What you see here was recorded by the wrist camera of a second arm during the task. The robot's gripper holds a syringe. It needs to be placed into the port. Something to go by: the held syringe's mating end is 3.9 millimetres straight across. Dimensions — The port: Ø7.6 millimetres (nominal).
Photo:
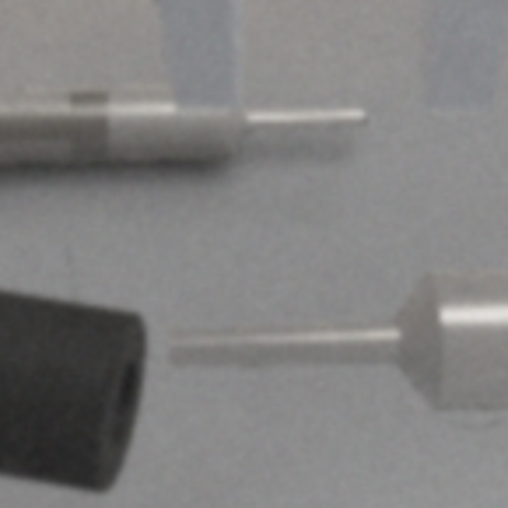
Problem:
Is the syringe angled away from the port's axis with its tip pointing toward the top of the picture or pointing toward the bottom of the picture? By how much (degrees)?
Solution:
11.1 deg down

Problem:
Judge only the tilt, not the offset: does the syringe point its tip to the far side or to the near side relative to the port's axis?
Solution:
near side

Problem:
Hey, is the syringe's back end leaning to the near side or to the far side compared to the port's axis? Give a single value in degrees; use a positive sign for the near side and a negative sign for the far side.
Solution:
-11.6

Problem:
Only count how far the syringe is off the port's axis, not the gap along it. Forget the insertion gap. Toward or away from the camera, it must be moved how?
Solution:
Away from the camera

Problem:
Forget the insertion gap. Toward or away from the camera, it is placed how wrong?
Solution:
Too much toward the camera

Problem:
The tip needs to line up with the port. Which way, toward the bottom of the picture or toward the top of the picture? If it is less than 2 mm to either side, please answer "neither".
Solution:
down

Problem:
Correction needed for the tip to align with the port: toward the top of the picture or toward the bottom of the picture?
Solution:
down
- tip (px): (168, 348)
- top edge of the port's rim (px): (133, 359)
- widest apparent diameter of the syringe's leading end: 36 px
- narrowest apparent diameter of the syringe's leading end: 1 px
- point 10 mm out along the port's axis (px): (234, 421)
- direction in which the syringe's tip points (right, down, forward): [-0.99, 0.00, -0.14]
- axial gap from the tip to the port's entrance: 3.8 mm
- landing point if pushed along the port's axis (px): (125, 340)
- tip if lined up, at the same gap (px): (166, 409)
